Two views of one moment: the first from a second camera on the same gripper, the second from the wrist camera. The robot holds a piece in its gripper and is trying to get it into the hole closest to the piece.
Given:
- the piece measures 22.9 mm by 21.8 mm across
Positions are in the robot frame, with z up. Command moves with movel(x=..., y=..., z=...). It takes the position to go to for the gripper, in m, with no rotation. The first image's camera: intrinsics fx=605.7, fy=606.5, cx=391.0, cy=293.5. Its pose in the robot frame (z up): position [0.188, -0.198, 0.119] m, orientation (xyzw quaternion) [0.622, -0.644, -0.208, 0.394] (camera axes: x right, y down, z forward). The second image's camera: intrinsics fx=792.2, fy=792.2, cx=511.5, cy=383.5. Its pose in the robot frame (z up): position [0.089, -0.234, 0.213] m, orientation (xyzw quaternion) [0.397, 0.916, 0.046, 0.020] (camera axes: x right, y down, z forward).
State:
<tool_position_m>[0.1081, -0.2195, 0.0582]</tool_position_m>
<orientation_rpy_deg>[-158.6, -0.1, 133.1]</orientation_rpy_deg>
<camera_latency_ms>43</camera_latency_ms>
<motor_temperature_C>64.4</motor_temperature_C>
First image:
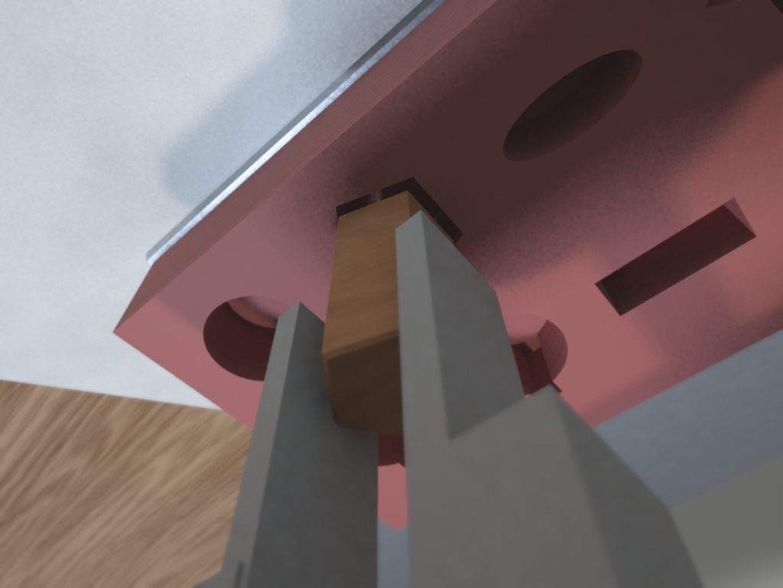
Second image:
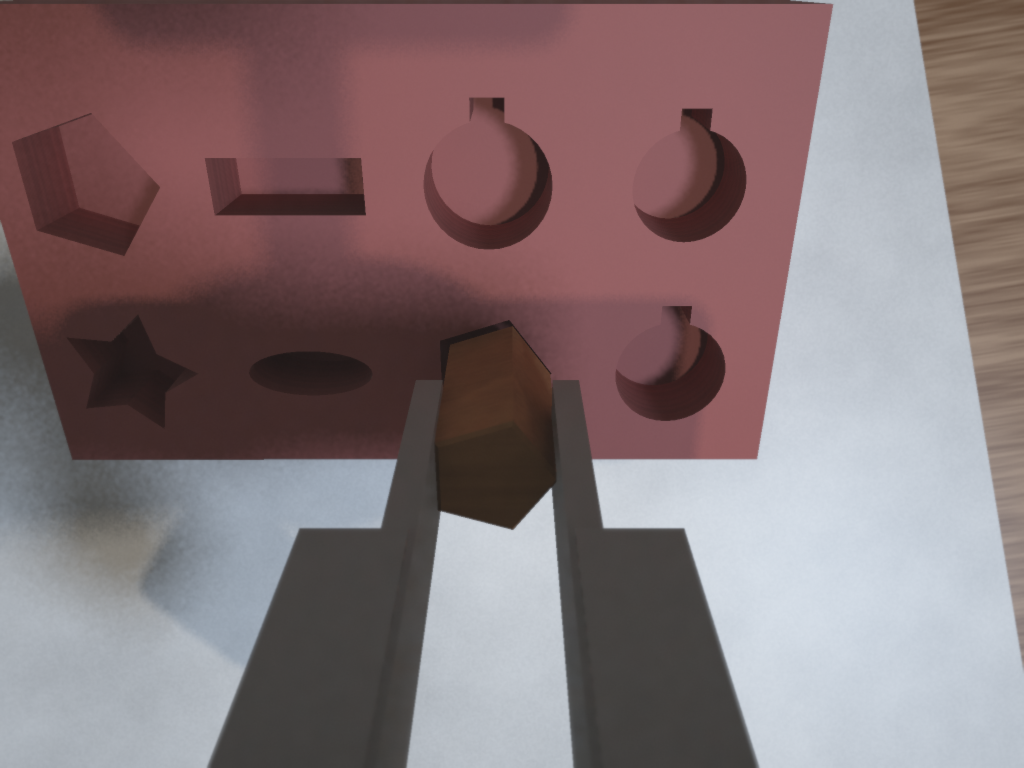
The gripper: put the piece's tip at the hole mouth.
movel(x=0.1090, y=-0.2202, z=0.0579)
